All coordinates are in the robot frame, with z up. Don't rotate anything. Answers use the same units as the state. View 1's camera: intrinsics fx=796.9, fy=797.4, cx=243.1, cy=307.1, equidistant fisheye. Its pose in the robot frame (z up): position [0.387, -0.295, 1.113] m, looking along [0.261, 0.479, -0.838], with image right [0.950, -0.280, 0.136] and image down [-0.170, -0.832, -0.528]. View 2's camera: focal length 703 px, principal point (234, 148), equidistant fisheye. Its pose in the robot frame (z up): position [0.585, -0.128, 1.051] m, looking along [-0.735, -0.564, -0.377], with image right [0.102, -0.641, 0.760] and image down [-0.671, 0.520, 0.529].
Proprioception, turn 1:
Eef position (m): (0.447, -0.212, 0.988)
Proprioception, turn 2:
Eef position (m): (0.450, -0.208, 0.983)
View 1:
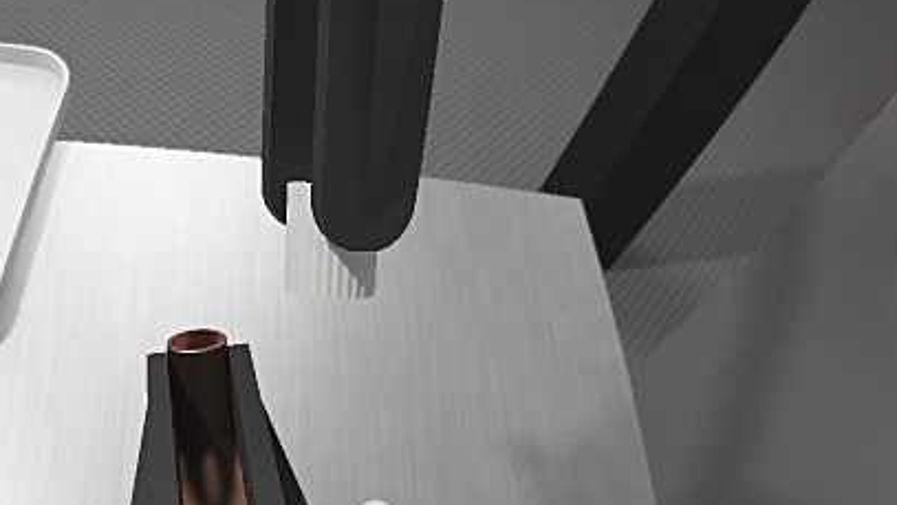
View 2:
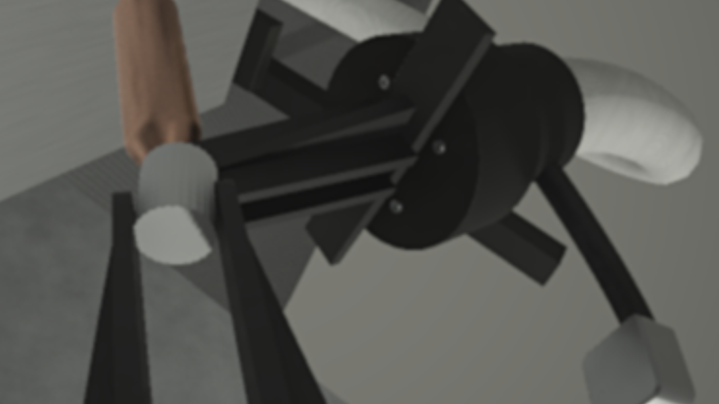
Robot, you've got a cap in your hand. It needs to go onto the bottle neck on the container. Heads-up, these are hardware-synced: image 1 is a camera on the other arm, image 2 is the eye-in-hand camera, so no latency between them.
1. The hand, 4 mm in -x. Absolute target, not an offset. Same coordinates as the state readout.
(0.446, -0.208, 0.983)
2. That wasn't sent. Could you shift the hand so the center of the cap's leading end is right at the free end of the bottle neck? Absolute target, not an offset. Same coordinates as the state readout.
(0.420, -0.212, 0.980)
